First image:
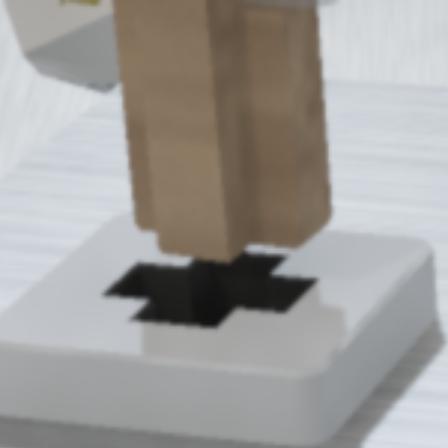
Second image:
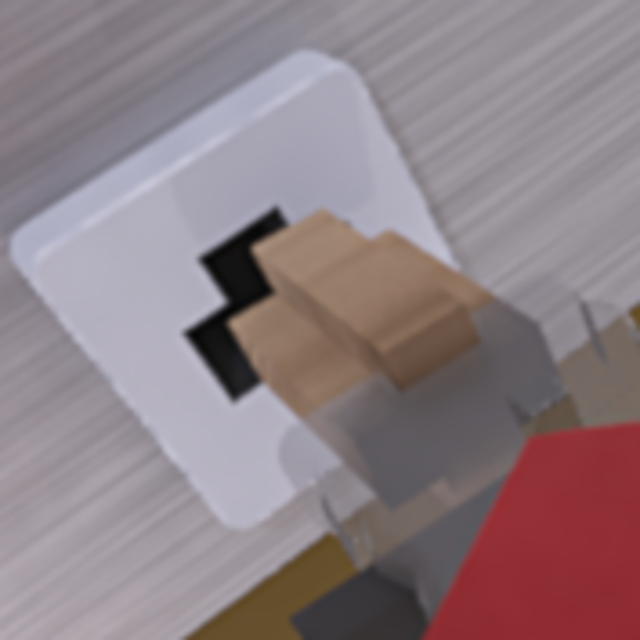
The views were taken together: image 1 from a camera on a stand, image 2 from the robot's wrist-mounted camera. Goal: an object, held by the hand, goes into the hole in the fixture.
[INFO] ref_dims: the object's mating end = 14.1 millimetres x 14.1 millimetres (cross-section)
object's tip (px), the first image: (234, 227)
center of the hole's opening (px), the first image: (210, 287)
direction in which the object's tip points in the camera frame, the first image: [0.01, 0.87, 0.49]
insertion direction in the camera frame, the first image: [0.01, 0.87, 0.49]
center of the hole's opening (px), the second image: (290, 313)
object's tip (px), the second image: (326, 305)
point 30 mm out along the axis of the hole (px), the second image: (469, 465)
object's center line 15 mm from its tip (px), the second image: (413, 375)
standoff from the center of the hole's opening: 4.7 mm
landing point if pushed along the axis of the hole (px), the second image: (302, 287)
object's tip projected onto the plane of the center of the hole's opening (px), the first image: (239, 283)
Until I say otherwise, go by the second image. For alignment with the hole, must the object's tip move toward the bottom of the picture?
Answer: yes
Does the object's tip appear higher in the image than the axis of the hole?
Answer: yes
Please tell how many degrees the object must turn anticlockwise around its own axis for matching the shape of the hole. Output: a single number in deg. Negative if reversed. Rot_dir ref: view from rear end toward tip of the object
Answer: +4
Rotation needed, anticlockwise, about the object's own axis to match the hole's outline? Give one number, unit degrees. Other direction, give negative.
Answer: +4
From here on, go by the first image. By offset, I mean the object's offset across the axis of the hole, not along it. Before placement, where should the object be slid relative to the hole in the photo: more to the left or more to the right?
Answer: It should be slid more to the left.
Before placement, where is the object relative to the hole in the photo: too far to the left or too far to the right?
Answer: It's too far to the right.
